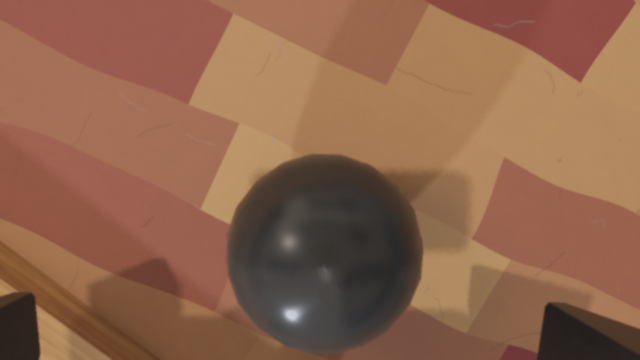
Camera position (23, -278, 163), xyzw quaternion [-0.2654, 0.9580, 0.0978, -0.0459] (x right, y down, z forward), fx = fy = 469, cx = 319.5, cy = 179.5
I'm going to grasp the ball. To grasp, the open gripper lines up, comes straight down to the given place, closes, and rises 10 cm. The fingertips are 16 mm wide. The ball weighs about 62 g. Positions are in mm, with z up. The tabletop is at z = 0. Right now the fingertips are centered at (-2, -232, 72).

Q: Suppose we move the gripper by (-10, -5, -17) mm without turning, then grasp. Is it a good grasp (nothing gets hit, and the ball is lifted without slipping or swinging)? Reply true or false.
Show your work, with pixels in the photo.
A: Open fingertips: (122, 292) and (549, 300)
Their height above the table: 56 mm
Way in: clear.
The fingers overlap it by 3 mm from their tips.
They meet a corner or a slope.
That's too steep for friction to hold.
Answer: false
